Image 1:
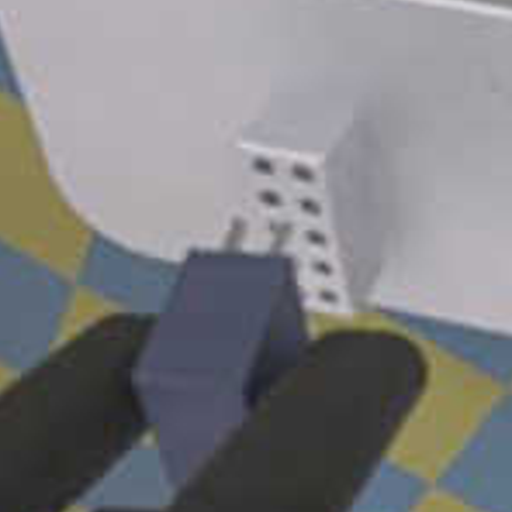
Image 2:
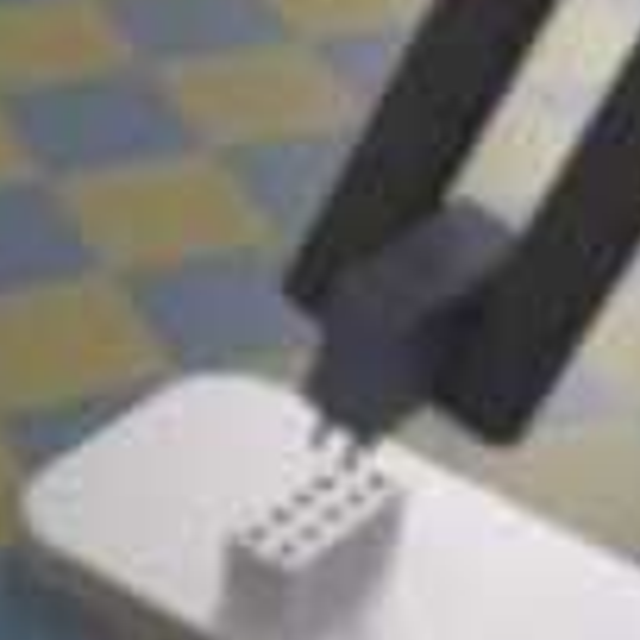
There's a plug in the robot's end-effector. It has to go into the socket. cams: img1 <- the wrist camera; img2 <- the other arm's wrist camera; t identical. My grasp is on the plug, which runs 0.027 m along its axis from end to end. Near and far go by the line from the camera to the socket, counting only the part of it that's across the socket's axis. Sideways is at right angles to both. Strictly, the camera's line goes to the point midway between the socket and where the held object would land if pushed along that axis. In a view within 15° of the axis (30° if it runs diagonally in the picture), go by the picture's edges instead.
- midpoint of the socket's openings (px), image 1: (296, 236)
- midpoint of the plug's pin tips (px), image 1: (279, 291)
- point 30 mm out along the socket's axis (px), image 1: (179, 405)
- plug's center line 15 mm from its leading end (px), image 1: (245, 385)
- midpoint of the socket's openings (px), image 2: (318, 506)
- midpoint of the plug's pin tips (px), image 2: (378, 422)
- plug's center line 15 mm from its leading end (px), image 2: (410, 334)
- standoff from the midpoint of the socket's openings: 13.8 mm
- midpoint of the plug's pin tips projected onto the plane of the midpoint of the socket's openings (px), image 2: (366, 508)
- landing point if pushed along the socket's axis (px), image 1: (329, 217)
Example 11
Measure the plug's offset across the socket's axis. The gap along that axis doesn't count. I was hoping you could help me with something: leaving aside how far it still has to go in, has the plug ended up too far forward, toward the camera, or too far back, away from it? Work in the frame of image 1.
forward
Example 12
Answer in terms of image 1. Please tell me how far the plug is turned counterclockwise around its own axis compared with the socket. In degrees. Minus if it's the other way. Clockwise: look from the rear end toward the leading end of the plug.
0
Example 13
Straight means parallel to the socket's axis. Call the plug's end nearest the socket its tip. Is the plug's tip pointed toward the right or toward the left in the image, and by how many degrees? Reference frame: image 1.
Toward the left, 10°
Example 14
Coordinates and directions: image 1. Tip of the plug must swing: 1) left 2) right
2
